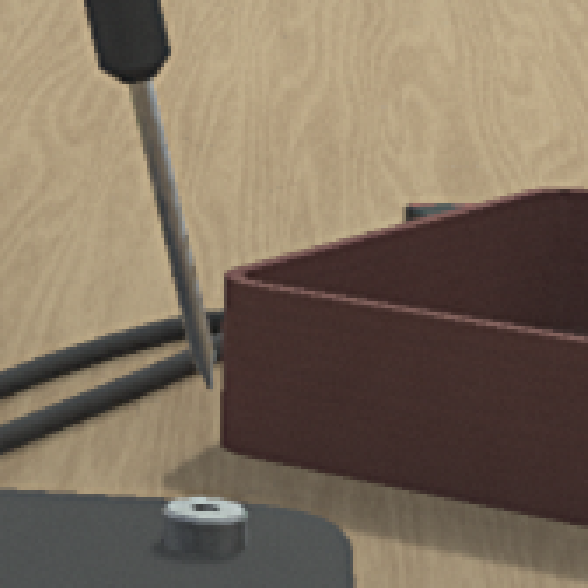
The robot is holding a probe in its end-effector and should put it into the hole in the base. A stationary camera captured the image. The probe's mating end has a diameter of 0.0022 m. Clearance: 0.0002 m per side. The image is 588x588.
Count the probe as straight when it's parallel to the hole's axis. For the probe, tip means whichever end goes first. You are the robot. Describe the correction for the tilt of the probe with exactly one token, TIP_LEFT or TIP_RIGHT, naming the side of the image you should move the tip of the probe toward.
TIP_LEFT
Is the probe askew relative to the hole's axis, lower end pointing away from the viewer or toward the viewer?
Away
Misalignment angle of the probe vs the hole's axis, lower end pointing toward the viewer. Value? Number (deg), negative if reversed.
-6
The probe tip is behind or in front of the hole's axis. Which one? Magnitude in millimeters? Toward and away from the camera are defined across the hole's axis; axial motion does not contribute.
3 mm in front
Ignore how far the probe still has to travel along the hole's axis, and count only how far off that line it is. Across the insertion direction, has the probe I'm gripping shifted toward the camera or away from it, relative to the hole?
It has shifted toward the camera.
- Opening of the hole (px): (205, 507)
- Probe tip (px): (210, 388)
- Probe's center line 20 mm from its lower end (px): (161, 175)
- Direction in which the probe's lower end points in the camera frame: [0.23, 0.96, 0.12]
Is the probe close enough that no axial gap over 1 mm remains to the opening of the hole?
No
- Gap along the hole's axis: 11 mm
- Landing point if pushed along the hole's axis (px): (207, 515)
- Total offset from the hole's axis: 3 mm
